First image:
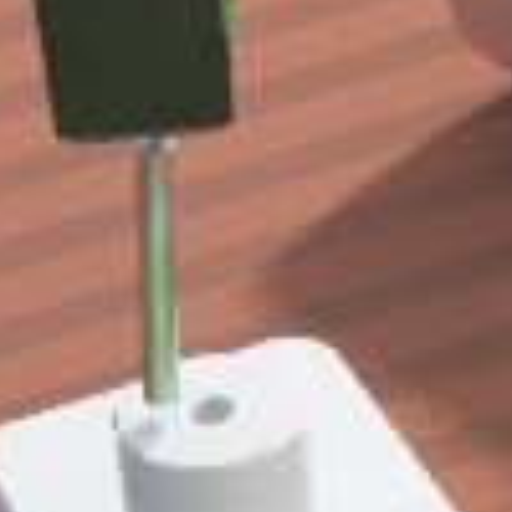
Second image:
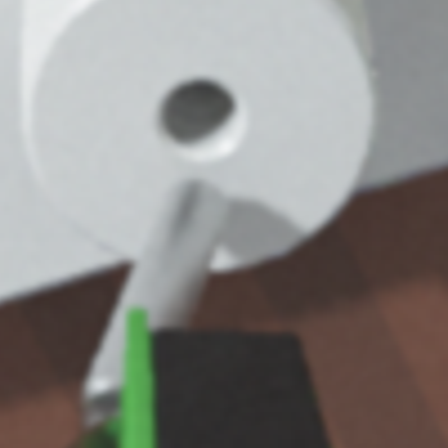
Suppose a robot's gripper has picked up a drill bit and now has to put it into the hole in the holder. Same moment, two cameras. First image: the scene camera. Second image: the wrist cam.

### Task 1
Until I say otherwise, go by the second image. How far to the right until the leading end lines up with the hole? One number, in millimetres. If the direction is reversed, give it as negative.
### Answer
0.6

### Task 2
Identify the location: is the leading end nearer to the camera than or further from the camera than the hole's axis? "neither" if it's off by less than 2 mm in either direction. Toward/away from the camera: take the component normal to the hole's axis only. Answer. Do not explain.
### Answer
Further

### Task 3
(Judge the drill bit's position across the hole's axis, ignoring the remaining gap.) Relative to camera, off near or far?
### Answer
Far

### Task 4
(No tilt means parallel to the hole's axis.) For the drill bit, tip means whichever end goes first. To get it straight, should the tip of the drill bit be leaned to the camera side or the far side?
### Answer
Lean it 6° to the camera side.

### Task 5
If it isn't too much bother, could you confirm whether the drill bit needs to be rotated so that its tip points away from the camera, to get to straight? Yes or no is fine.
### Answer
No

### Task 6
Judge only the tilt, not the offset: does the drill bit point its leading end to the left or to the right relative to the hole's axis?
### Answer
Right

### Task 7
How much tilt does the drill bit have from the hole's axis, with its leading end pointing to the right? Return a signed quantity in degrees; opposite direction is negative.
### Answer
10
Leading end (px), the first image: (161, 401)
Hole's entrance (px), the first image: (210, 409)
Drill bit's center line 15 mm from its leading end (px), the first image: (157, 245)
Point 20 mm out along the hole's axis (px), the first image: (187, 222)
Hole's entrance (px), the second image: (200, 118)
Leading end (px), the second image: (196, 207)
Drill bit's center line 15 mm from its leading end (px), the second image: (150, 327)
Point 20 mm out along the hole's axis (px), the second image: (215, 310)
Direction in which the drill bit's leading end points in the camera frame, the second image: [0.22, -0.43, 0.88]
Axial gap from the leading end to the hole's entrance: 1.4 mm
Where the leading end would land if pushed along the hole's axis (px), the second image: (195, 195)
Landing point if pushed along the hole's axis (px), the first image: (163, 413)

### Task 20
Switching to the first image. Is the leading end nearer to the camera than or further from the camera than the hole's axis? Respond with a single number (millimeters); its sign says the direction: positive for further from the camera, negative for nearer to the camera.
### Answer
0.3
